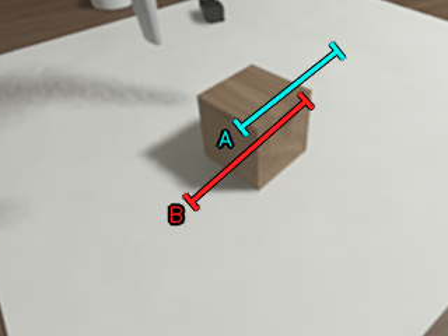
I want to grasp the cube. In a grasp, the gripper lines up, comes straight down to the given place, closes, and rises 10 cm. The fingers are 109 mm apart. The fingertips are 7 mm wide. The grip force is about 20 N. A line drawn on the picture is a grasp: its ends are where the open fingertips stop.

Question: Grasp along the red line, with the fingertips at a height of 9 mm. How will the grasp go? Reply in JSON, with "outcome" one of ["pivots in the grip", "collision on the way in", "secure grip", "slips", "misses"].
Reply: {"outcome": "secure grip"}
